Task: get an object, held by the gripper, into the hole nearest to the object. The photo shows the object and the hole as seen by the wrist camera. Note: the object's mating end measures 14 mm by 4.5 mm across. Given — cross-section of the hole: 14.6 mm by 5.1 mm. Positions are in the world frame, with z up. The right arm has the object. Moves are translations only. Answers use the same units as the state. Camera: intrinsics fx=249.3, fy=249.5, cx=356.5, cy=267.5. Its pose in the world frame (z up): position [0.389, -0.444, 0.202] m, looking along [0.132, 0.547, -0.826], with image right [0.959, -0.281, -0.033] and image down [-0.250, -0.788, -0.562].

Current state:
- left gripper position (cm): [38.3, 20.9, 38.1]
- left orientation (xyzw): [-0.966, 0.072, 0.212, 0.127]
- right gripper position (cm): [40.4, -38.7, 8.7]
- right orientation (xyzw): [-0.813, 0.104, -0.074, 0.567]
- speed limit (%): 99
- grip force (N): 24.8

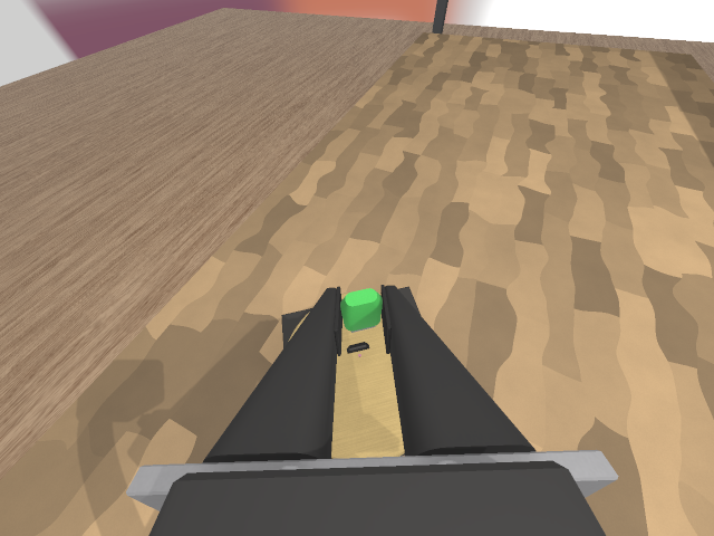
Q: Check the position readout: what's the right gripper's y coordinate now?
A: -38.7

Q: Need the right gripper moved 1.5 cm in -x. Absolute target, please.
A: [38.9, -38.7, 8.7]
